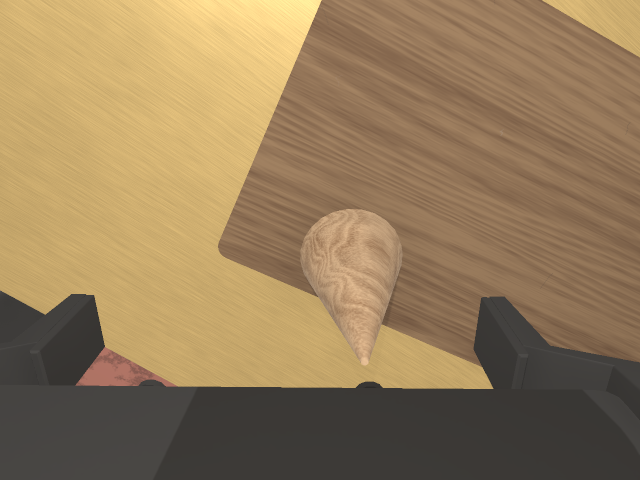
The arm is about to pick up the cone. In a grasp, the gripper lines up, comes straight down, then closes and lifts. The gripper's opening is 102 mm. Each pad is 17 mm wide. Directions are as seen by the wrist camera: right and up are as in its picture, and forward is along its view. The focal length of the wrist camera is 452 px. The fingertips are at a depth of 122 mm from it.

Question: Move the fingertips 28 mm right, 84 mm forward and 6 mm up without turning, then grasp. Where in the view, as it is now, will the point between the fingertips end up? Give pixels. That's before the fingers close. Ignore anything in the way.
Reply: [361, 275]

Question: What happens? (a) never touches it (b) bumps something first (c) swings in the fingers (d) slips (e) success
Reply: a

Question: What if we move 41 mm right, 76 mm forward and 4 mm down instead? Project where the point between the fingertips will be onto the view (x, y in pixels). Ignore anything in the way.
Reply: [393, 300]

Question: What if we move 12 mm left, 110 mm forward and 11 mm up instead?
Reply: [278, 261]

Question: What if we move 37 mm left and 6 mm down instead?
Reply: [149, 344]

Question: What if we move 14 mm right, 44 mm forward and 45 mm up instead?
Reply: [335, 177]
